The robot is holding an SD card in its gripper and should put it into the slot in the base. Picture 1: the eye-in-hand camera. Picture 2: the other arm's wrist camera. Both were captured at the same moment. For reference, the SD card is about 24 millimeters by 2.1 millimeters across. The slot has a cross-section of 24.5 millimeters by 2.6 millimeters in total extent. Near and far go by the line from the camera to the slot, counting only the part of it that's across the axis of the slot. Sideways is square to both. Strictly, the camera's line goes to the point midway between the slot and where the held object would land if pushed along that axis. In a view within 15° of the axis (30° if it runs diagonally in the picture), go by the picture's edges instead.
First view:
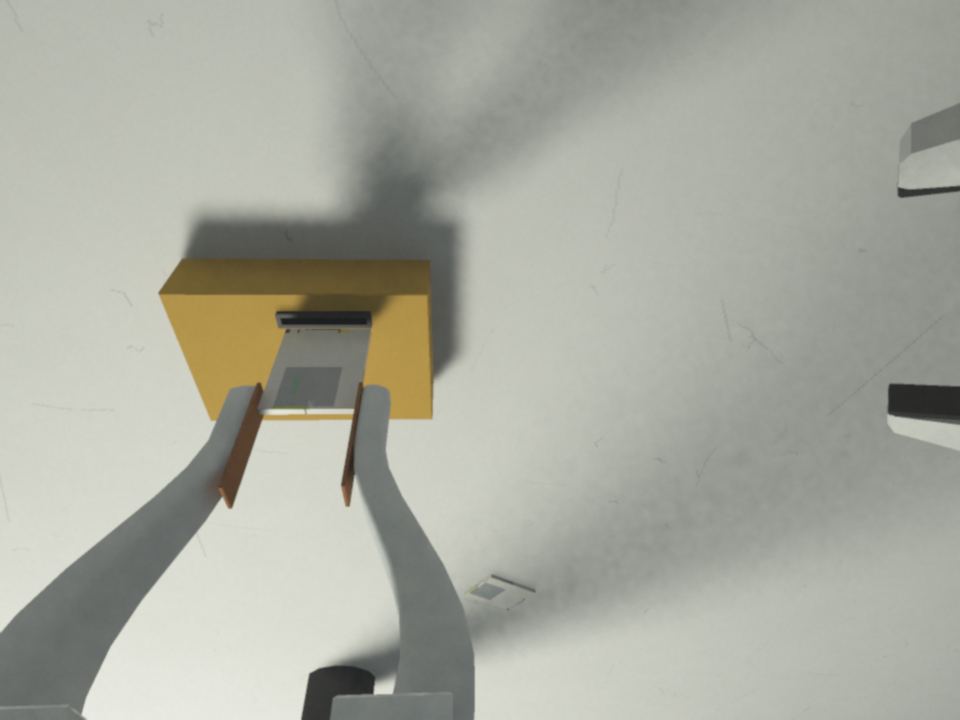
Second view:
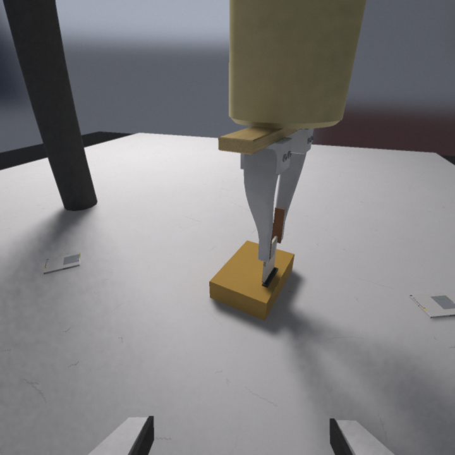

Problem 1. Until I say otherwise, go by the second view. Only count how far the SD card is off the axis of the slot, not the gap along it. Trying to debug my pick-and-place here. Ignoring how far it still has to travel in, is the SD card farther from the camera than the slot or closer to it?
Closer

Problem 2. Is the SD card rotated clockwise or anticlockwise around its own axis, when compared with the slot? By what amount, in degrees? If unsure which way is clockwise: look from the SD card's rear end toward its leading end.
0 deg

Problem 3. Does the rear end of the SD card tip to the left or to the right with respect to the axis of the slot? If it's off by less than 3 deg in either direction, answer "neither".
neither

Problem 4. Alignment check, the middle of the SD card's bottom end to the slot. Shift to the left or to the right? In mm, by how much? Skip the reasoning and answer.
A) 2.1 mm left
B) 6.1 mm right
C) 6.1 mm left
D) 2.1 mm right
D

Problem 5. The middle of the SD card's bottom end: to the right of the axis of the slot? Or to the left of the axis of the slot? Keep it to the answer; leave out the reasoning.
left
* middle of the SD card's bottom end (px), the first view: (329, 331)
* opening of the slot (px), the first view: (323, 321)
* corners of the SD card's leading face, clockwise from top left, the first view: (286, 328), (370, 328), (371, 334), (287, 334)
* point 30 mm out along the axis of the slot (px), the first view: (303, 394)
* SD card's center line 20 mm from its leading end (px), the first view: (316, 378)
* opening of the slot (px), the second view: (270, 275)
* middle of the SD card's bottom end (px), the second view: (268, 274)
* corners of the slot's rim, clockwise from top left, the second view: (274, 267), (276, 268), (266, 285), (263, 283)
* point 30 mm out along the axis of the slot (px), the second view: (273, 247)
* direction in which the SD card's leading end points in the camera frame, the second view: [0.00, 0.87, 0.49]
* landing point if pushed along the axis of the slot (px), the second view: (267, 276)
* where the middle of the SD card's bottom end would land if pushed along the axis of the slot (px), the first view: (330, 326)
